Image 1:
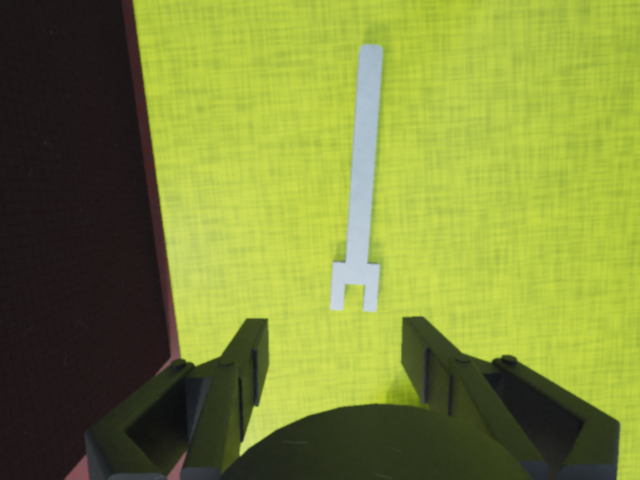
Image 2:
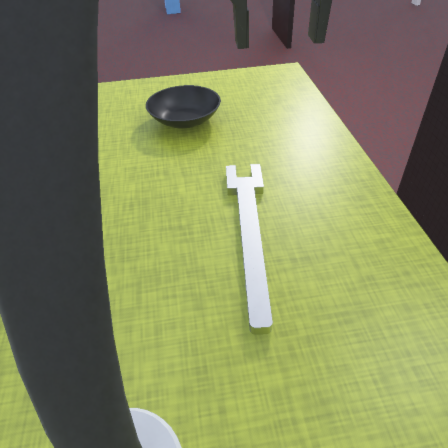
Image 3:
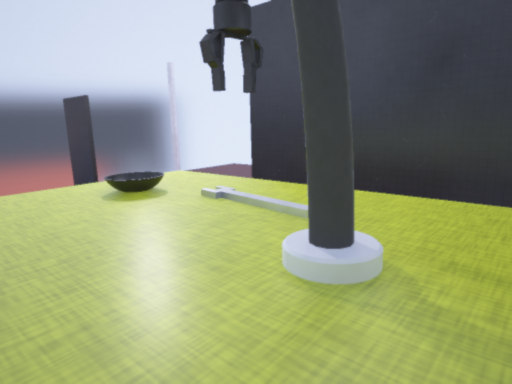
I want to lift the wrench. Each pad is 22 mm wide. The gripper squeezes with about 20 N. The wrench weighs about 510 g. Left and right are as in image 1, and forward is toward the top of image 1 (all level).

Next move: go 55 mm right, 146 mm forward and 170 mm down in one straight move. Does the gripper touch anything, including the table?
No.
